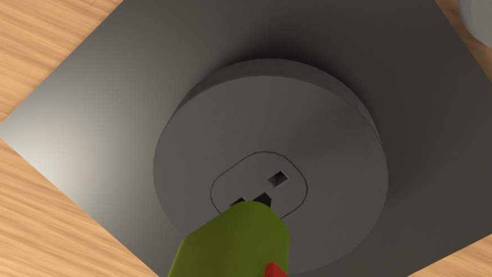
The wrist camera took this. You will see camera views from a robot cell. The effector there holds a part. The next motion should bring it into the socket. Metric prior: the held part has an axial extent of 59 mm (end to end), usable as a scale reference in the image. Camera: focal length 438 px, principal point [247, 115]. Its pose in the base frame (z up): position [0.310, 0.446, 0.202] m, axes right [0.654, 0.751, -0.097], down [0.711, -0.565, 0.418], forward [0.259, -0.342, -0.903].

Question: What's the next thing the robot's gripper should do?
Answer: Tilt the part's back end 2° right, pivoting on its tip. Shift the part 5.9 mm right and 3.4 mm away from the camera. Then push it straight in.

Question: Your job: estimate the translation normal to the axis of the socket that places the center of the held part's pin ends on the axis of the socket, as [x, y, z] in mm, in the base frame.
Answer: [6.7, 1.4, 0.0]

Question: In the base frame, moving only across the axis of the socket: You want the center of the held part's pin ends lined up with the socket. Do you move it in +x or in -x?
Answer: +x

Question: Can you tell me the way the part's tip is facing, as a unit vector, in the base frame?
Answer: [0.03, 0.02, -1.00]
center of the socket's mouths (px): [258, 192]
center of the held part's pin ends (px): [240, 212]
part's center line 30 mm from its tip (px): [227, 268]
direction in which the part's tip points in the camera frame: [0.13, -0.41, 0.90]
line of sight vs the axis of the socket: 35°

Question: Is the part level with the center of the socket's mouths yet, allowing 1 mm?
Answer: no
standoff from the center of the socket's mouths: 19.9 mm
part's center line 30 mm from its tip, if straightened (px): [230, 269]
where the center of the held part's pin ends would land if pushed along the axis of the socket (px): [245, 183]
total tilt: 2°
